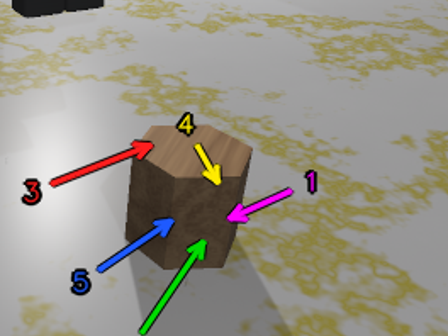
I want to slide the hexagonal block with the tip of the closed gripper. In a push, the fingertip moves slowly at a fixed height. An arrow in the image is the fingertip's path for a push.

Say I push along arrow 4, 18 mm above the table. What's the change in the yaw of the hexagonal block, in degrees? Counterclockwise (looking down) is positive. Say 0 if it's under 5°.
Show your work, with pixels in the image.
The push goes from [197, 146] to [217, 181].
In the image, it goes mostly down.
The center of mass is at [186, 194].
The push's line passes right of the center of mass.
Pushing down, right of the center of mass, turns it clockwise.
Answer: -18
